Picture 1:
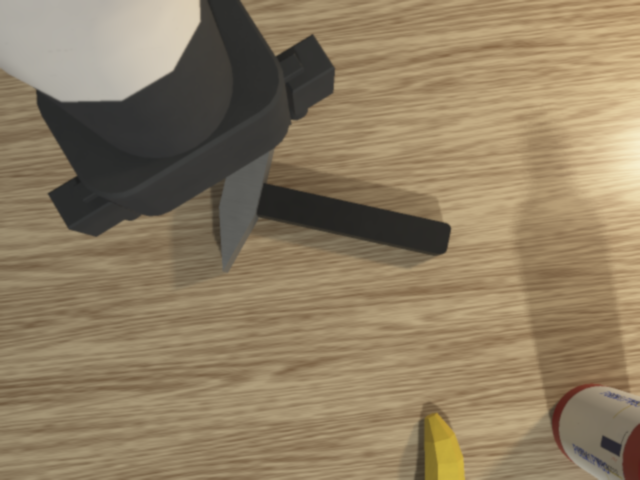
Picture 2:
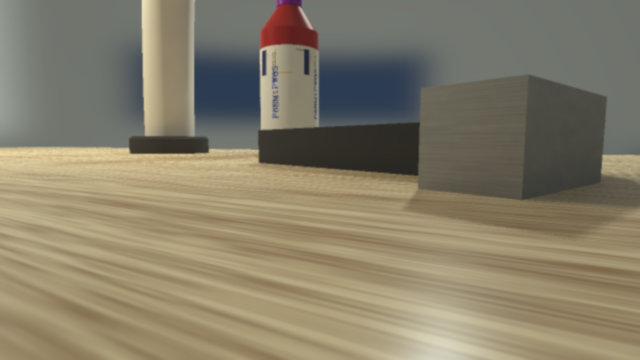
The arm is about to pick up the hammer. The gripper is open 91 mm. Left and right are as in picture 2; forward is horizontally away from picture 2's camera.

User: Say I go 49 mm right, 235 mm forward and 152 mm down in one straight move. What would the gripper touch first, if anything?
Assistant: The banana
